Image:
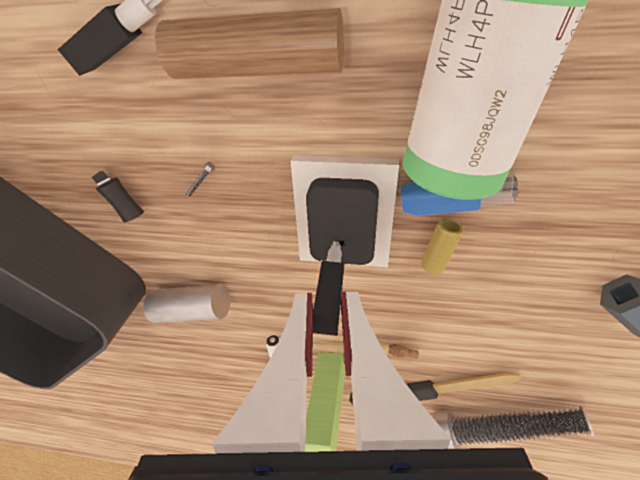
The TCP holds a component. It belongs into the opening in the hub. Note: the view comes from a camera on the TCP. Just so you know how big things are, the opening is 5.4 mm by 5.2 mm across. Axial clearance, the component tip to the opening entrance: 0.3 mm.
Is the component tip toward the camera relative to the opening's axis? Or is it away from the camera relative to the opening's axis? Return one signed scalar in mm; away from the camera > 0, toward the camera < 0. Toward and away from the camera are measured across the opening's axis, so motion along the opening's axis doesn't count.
1
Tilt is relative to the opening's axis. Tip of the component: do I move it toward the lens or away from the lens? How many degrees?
Toward the lens, 2°
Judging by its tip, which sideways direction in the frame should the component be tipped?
Right
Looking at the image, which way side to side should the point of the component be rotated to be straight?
Right
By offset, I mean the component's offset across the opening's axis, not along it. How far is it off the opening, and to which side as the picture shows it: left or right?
3 mm to the left
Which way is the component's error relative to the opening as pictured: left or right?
Left
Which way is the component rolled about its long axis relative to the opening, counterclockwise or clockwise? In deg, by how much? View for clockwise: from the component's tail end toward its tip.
Can't tell exactly from this view: somewhere between 28° clockwise and 5° counterclockwise. A closer look or another angle would help.
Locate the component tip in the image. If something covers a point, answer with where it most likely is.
(336, 244)
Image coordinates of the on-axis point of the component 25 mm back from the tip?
(331, 277)
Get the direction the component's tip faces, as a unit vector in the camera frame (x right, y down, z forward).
[0.12, -0.60, 0.79]
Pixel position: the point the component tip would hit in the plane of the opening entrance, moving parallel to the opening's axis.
(336, 243)
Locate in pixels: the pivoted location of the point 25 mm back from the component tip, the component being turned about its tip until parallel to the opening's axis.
(329, 278)
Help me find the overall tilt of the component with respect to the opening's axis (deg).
3°
